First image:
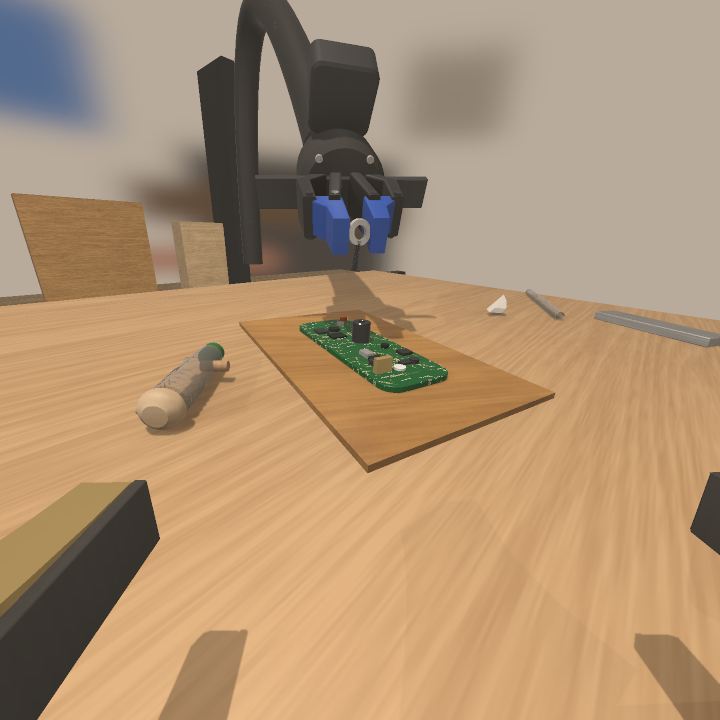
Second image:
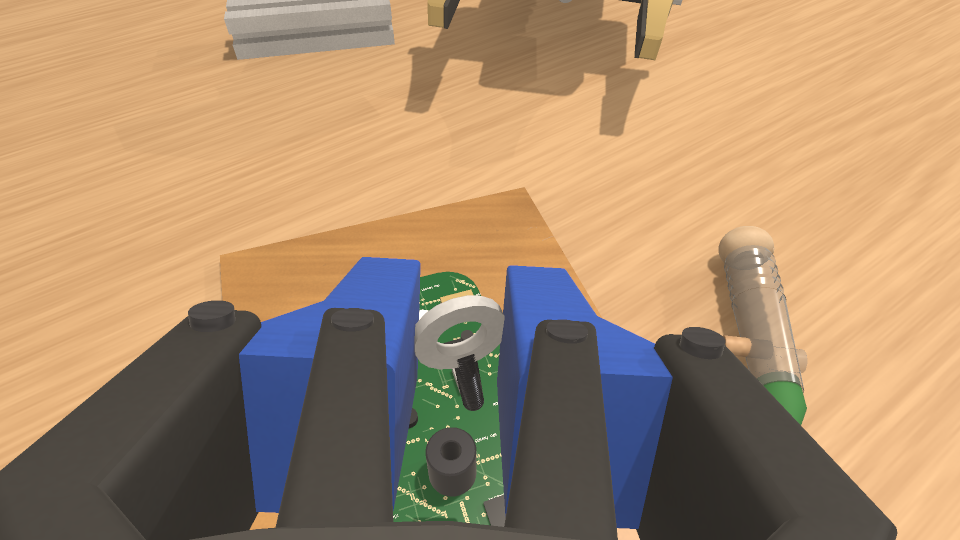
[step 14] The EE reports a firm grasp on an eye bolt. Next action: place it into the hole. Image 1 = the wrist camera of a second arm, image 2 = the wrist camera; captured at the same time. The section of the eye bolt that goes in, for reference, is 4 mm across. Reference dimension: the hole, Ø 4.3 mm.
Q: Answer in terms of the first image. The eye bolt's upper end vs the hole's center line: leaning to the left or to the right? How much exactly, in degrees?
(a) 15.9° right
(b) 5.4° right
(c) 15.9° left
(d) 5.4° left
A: b
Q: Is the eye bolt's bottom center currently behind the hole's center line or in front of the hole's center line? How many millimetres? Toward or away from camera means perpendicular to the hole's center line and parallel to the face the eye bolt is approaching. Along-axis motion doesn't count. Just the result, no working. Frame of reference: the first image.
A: Behind, 3.0 mm
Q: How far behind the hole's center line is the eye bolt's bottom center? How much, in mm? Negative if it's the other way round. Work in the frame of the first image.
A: 3.0
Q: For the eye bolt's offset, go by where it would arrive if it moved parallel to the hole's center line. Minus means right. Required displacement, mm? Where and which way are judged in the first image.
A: -6.0 mm
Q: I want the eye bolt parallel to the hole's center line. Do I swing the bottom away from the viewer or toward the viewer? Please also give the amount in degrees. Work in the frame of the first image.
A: Away, 1.1°
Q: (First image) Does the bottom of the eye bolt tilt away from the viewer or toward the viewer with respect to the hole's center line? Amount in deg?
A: Toward, 1.1°
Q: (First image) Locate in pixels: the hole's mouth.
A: [361, 321]
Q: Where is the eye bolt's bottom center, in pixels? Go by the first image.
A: [354, 270]
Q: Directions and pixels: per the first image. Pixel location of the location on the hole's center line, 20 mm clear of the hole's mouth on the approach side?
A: [363, 289]
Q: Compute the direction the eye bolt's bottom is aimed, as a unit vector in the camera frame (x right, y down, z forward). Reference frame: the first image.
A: [-0.13, 0.93, 0.35]
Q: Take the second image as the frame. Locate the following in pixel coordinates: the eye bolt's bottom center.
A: [473, 401]
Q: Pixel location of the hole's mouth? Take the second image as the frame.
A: [450, 450]
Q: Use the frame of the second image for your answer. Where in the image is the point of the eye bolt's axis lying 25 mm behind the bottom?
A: [456, 319]
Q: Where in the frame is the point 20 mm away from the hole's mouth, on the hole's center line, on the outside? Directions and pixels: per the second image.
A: [447, 407]
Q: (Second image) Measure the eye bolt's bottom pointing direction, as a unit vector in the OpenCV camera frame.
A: [0.09, 0.66, 0.75]
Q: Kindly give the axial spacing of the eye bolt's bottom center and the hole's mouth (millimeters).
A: 30.5 mm
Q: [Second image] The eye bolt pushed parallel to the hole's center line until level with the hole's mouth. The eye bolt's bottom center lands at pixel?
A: [473, 469]
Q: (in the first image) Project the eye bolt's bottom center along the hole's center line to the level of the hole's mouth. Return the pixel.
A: [352, 319]
